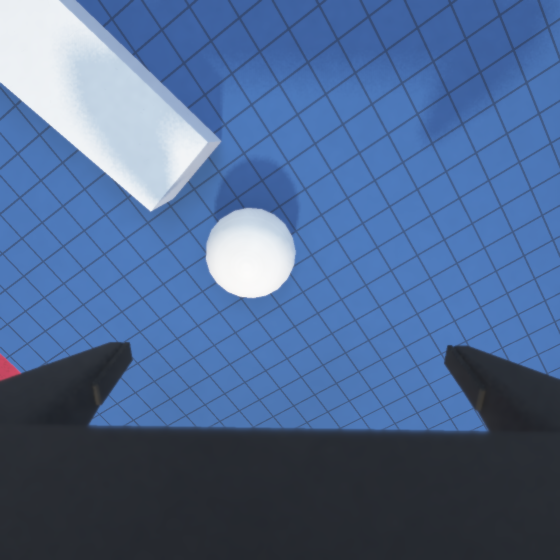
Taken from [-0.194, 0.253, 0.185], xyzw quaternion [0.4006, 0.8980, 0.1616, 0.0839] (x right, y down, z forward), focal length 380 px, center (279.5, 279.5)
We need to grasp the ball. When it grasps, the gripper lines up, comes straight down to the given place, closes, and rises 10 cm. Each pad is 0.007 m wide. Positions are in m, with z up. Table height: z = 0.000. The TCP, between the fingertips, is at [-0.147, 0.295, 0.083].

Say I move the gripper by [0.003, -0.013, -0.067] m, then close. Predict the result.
It's held firmly, and lifts cleanly.
